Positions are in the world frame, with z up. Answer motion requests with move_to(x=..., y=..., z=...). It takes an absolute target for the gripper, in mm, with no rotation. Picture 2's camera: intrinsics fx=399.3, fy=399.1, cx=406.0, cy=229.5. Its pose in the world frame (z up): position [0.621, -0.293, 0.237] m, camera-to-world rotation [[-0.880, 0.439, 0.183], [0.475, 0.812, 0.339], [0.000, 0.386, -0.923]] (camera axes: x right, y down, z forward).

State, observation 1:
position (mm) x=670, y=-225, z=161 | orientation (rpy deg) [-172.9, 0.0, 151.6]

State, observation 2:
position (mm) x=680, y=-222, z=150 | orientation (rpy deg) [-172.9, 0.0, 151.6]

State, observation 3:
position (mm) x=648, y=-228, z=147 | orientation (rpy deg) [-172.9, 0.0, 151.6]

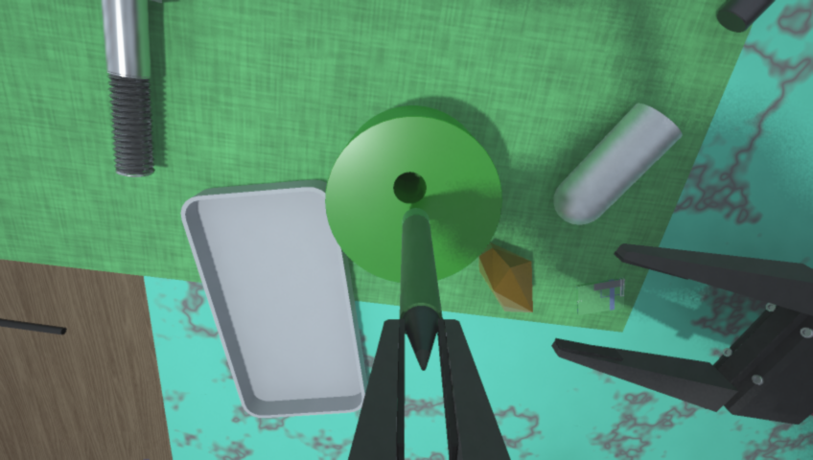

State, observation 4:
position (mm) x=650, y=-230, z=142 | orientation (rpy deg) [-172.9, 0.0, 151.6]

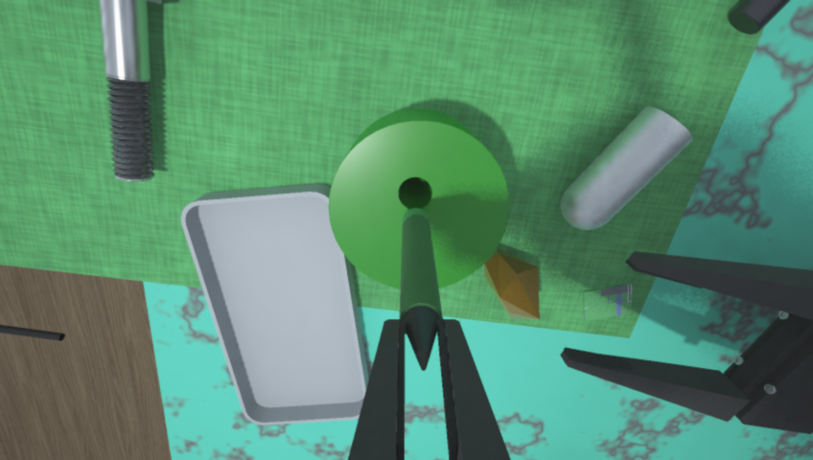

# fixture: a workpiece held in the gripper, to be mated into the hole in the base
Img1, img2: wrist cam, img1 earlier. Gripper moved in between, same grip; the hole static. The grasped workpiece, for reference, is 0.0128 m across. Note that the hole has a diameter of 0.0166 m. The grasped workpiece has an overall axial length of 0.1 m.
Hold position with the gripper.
move_to(x=650, y=-230, z=142)

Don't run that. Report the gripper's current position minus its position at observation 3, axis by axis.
x=2, y=-2, z=-5
